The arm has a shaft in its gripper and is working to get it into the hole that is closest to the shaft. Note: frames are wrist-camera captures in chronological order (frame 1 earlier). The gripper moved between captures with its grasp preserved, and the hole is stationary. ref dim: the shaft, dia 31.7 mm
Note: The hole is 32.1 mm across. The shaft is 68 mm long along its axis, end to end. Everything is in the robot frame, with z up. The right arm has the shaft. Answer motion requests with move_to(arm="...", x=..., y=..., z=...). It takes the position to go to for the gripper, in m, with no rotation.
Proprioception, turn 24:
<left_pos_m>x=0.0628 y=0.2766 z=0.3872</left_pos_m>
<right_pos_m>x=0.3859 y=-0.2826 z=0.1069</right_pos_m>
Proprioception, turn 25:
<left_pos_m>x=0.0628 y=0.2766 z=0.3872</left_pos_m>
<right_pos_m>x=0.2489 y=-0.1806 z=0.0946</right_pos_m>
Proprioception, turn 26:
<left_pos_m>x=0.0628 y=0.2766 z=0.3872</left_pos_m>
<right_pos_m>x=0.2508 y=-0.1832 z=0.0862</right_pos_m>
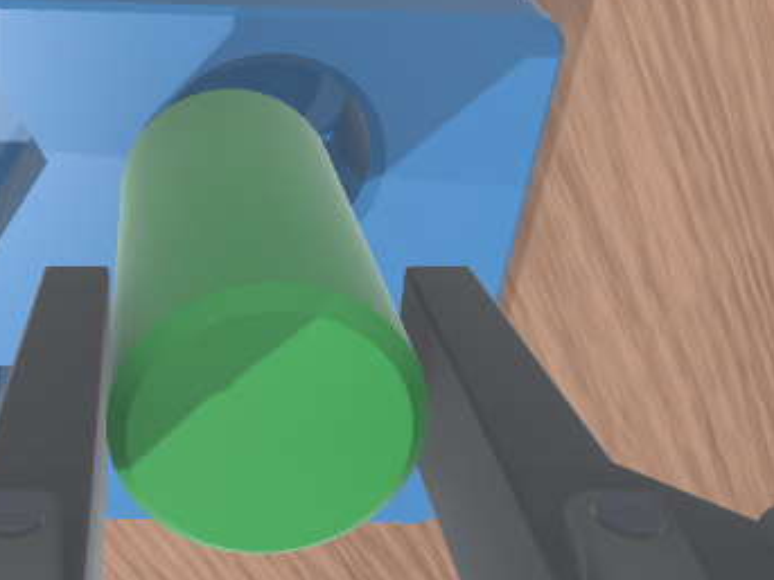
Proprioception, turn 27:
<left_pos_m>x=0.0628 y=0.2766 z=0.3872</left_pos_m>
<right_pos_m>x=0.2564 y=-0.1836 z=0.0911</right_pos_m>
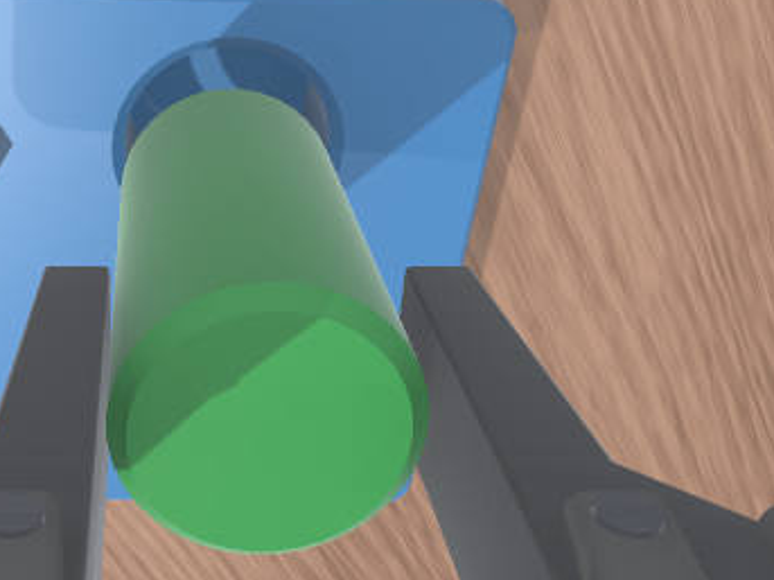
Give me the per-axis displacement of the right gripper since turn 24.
x=-0.1295 y=0.0990 z=-0.0158

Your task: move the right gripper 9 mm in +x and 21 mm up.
move_to(arm="right", x=0.2654, y=-0.1836, z=0.1121)
